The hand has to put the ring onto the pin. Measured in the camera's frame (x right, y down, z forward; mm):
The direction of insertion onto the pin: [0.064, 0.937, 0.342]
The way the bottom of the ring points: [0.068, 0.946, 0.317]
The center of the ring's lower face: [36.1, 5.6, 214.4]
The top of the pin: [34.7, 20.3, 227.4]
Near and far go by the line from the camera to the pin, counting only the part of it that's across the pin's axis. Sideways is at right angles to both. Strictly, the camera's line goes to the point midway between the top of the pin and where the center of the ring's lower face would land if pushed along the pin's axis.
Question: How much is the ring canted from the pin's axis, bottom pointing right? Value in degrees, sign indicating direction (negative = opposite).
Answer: 0
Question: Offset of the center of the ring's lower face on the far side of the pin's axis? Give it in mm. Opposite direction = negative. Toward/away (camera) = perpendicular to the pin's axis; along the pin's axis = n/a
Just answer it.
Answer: -6.7
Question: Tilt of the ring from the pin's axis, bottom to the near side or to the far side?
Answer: Near side
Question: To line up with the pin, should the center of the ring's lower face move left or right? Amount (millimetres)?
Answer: Left, 3.6 mm
